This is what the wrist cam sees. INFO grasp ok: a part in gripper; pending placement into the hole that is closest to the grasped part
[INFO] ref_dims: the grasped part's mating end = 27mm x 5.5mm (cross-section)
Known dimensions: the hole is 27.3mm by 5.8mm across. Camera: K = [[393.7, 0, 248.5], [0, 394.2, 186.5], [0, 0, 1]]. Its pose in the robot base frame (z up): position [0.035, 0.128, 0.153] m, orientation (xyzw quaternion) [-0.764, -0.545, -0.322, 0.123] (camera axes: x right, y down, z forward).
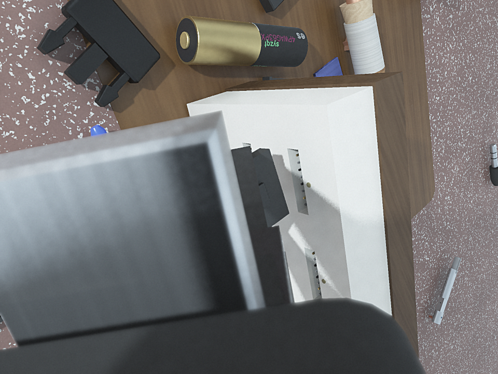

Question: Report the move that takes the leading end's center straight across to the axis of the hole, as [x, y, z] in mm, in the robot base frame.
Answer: [4.2, 0.0, 1.6]
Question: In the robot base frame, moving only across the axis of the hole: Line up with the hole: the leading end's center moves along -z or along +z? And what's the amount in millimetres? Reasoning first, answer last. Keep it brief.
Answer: Move toward the bottom of the picture ≈ 4.5 mm, along [0.89, 0.00, 0.46]
Move to the far side ≈ 0.5 mm, along [0.46, 0.00, -0.89]
z: 4.5 × 0.46 + 0.5 × -0.89 = 1.6 mm
Answer: +z, 1.6 mm
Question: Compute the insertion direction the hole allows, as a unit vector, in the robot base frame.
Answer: [0.00, 1.00, 0.00]
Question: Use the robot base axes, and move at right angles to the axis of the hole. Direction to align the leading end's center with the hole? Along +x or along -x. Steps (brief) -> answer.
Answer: Move toward the bottom of the picture ≈ 4.5 mm, along [0.89, 0.00, 0.46]
Move to the far side ≈ 0.5 mm, along [0.46, 0.00, -0.89]
x: 4.5 × 0.89 + 0.5 × 0.46 = 4.2 mm
Answer: +x
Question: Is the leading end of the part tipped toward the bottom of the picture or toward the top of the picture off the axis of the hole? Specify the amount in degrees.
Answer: up, 5°
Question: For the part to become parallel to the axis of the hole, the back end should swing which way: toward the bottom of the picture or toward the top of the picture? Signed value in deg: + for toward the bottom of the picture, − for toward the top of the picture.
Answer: -5
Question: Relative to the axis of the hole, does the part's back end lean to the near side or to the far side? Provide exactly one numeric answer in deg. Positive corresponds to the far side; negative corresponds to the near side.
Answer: +2
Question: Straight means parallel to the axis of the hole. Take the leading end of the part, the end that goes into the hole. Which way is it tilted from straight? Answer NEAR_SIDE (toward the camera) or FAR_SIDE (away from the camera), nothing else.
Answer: NEAR_SIDE
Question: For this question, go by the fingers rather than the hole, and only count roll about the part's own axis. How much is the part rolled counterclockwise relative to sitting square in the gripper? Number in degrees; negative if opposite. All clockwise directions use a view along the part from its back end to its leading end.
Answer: +3
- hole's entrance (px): (298, 182)
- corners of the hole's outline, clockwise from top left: (287, 148), (298, 149), (308, 215), (298, 212)
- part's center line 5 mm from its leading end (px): (265, 187)
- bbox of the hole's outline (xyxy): [287, 148, 308, 215]
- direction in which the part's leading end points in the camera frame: [0.73, -0.47, 0.50]
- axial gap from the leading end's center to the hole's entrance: 9.8 mm
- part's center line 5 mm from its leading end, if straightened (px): (265, 186)
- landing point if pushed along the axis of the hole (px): (293, 171)
